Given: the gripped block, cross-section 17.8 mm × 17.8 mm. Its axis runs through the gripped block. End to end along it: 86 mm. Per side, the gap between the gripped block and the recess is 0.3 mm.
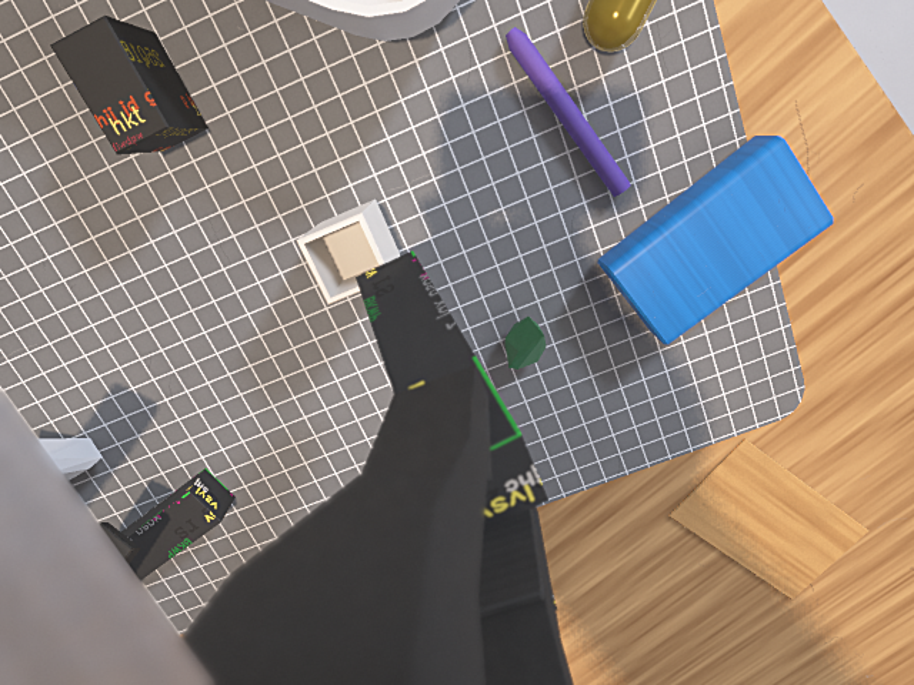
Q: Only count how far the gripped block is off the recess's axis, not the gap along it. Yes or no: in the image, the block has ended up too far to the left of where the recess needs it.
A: No

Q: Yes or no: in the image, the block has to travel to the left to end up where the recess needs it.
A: Yes

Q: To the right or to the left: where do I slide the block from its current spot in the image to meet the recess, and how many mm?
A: To the left, 17 mm

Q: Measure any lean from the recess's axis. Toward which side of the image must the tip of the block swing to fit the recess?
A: Right

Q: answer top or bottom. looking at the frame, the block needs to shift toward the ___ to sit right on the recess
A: top

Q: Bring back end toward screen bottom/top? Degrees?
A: Toward screen top, 10°

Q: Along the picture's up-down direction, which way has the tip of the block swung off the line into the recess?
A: Upward

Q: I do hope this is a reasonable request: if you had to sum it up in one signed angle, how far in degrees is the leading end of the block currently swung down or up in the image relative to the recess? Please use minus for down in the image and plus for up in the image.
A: +10°
